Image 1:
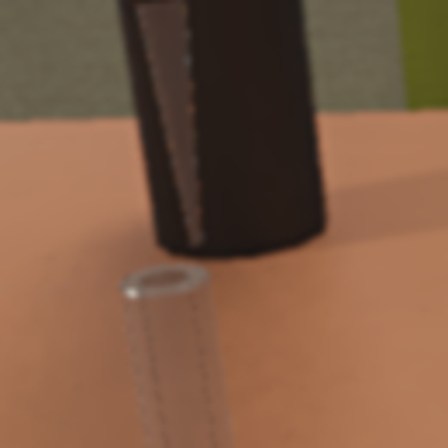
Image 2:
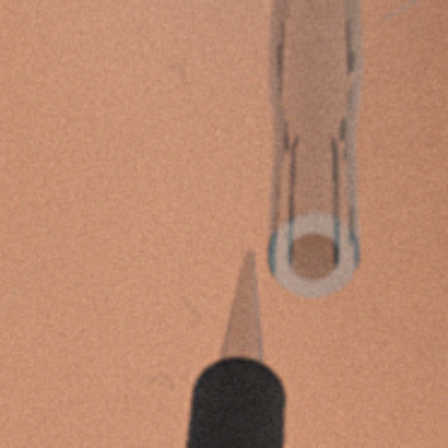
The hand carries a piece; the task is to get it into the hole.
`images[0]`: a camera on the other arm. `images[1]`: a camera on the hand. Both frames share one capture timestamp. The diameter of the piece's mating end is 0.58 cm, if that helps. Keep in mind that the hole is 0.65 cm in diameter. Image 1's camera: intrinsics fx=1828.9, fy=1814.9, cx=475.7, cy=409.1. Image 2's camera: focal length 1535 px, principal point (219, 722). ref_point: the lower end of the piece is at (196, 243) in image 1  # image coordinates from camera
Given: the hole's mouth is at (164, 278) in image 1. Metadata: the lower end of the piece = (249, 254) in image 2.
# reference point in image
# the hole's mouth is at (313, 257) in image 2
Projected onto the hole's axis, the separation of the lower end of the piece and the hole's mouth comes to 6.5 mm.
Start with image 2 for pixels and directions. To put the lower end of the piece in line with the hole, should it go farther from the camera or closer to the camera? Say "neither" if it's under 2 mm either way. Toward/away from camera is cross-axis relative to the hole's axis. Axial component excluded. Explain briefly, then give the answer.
Image 2: leading end at (249, 254), hole at (313, 257)
Image 1: leading end at (196, 243), hole at (164, 278)
Let g be the gap along the axis, d the offset away from image 2's camera, and s the offset to the right in image 2
s ≈ -7.9 mm
In image 2 it looks -0.4 mm out along the axis: 0.45 g + 0.89 d + 0.04 s = -0.4
In image 1 it looks 3.8 mm out along the axis: 0.95 g + 0.27 d + 0.18 s = 3.8
Solving: g = 6.5 mm, d = -3.4 mm
=> Farther
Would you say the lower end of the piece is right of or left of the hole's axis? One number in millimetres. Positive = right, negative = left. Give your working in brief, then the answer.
Leading end at (249, 254), hole at (313, 257)
Gap along the axis ≈ 6.5 mm
Pushed straight in, it lands at (251, 229)
Its miss has a component of 63.3 px left
Scale that way ≈ 8.03 px/mm
Offset = 63.3 / 8.03 = 7.9 mm
=> -7.9
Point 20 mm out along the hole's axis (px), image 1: (140, 130)
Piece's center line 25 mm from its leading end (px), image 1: (167, 48)
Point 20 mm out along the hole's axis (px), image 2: (312, 338)
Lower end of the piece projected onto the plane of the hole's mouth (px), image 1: (203, 291)
